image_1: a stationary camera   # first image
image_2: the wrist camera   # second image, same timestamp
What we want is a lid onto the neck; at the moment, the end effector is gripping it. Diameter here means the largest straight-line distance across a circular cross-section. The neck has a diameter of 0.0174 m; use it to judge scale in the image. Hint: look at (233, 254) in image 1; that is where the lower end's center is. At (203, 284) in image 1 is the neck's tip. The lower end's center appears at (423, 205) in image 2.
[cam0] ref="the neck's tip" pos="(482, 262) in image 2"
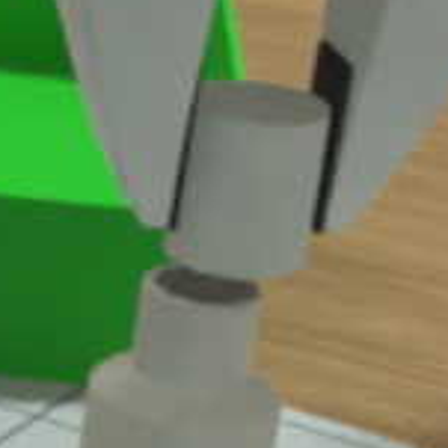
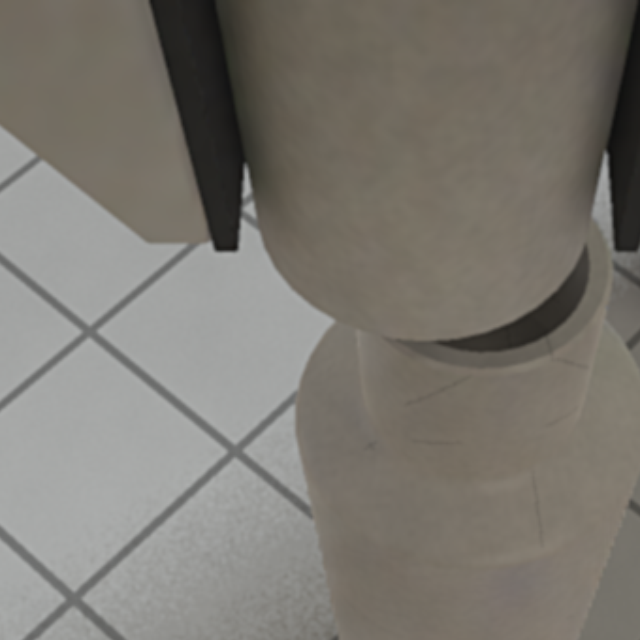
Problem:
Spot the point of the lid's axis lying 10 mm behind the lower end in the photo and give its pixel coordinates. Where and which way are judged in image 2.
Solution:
(425, 59)
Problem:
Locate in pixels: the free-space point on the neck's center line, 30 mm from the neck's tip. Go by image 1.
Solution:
(236, 82)
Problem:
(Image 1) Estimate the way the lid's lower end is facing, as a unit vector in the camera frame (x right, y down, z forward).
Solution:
[-0.07, 0.85, 0.52]
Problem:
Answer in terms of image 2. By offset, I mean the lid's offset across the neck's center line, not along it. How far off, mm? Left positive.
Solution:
3.9 mm
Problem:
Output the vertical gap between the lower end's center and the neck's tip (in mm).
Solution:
4.8 mm
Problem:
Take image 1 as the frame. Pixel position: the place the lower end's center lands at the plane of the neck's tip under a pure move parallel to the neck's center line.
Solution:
(228, 285)
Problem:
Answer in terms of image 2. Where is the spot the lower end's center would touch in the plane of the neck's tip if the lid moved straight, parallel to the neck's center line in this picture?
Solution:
(423, 260)
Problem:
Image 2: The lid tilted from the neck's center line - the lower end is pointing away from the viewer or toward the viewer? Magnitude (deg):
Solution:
0°
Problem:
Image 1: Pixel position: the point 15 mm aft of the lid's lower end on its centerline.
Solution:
(249, 154)
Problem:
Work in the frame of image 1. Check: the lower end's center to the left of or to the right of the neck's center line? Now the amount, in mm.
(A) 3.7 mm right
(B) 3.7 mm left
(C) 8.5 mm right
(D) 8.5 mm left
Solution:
A
